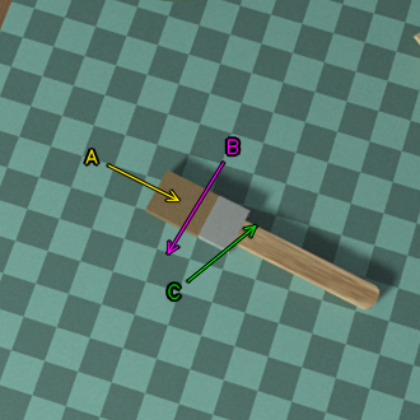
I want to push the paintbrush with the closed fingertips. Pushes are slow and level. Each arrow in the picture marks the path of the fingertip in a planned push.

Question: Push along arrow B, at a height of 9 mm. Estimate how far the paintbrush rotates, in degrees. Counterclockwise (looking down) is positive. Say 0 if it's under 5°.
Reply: 33
